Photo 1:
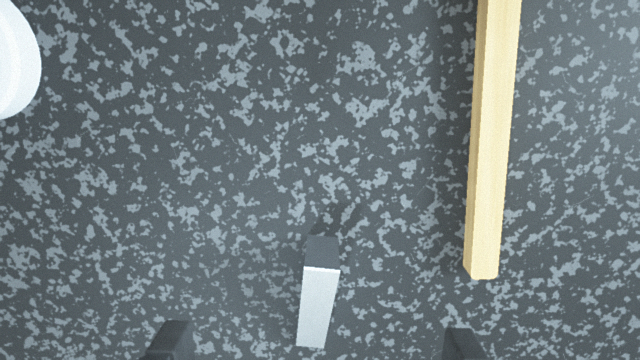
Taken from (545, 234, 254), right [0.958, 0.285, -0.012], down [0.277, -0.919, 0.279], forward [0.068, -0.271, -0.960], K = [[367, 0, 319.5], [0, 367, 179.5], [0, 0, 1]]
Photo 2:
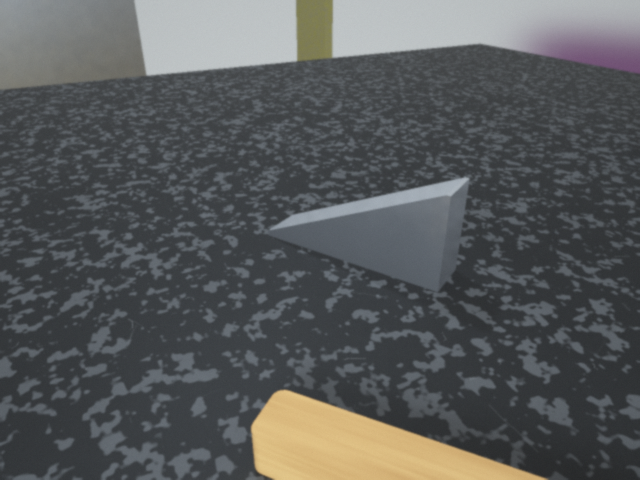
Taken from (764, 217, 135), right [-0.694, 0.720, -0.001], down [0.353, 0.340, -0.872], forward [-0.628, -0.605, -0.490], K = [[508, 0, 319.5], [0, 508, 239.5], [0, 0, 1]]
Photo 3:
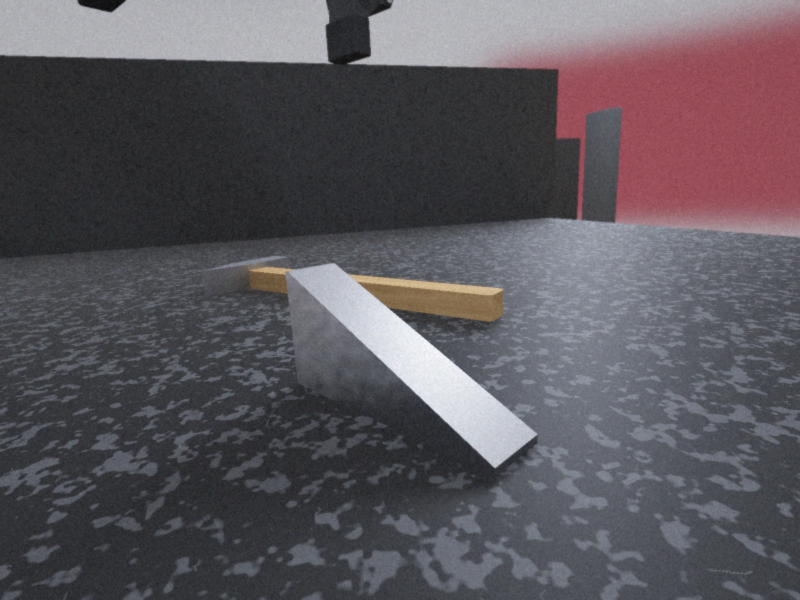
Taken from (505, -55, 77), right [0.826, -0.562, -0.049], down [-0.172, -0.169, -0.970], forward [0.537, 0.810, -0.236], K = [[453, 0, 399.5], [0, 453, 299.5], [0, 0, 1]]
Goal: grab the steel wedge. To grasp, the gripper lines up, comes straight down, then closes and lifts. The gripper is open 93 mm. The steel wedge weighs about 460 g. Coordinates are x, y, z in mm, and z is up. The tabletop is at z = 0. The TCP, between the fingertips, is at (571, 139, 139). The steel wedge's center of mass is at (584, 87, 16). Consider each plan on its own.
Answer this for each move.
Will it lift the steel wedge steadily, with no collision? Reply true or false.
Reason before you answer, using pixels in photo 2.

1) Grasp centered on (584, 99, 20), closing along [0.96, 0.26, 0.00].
Open fingertips: (363, 281) and (434, 196)
Their height above the table: 20 mm
Way in: clear.
The fingers overlap it by 23 mm from their tips.
Width at the pads: 23 mm
Once gripped, the pads press on it about 5° from head-on.
Weight: about 460 g
Center of mass: (383, 231), 12 mm horizontally from the middle of where it's gripped
The pads can hold that.
Answer: true

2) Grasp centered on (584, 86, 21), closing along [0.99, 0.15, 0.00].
Open fingertips: (328, 263) and (424, 191)
Their height above the table: 21 mm
Way in: clear.
The fingers overlap it by 16 mm from their tips.
Width at the pads: 22 mm
Once gripped, the pads press on it head-on.
Weight: about 460 g
Center of mass: (383, 231), 0 mm horizontally from the middle of where it's gripped
The pads can hold that.
Answer: true

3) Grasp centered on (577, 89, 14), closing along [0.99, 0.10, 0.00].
Open fingertips: (339, 272) and (437, 201)
Their height above the table: 14 mm
Way in: clear.
The fingers overlap it by 25 mm from their tips.
Width at the pads: 22 mm
Once gripped, the pads press on it head-on.
Weight: about 460 g
Center of mass: (383, 231), 3 mm horizontally from the middle of where it's gripped
The pads can hold that.
Answer: true

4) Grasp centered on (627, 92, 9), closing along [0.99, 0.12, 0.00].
Open fingertips: (257, 339) and (384, 242)
Their height above the table: 9 mm
Way in: a finger hits the steel wedge at (415, 189).
Answer: false

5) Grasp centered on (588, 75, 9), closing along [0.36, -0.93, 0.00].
Open fingertips: (277, 223) and (451, 258)
Their height above the table: 9 mm
Way in: a finger hits the steel wedge at (466, 178).
Answer: false

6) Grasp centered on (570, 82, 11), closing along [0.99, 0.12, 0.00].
Open fingertips: (341, 265) and (432, 197)
Their height above the table: 11 mm
Way in: clear.
The fingers overlap it by 24 mm from their tips.
Width at the pads: 22 mm
Once gripped, the pads press on it head-on.
Weight: about 460 g
Center of mass: (383, 231), 3 mm horizontally from the middle of where it's gripped
The pads can hold that.
Answer: true
